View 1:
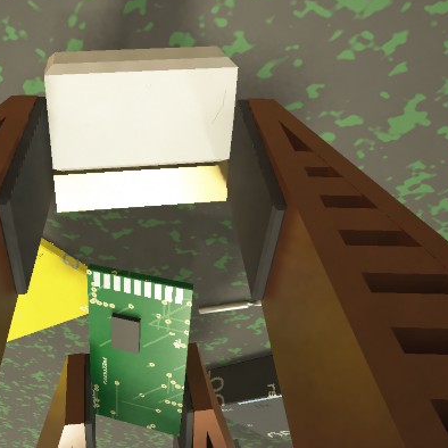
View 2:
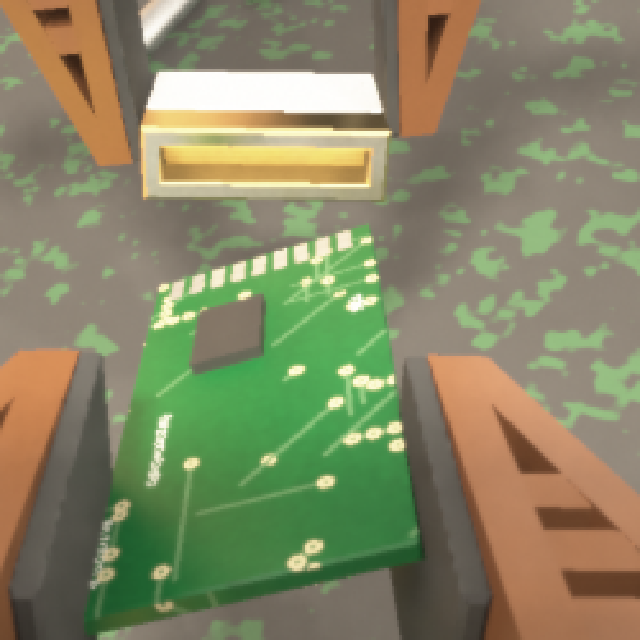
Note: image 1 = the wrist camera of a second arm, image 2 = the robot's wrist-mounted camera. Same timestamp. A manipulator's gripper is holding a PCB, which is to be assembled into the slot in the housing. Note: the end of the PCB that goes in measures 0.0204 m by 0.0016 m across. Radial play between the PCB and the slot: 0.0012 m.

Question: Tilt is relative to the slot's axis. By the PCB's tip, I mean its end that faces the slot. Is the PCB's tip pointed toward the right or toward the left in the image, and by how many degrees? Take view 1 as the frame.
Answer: Toward the right, 2°
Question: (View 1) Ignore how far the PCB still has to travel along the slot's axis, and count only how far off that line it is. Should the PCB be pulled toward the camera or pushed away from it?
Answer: pulled
